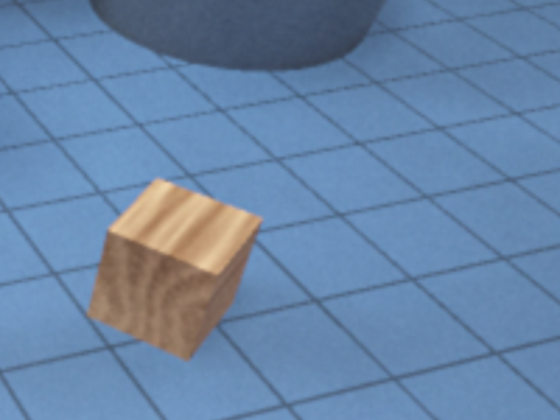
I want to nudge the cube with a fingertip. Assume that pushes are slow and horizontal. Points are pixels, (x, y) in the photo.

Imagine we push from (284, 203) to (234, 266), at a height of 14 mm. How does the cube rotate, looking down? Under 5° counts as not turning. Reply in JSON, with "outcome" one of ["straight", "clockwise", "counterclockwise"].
{"outcome": "clockwise"}
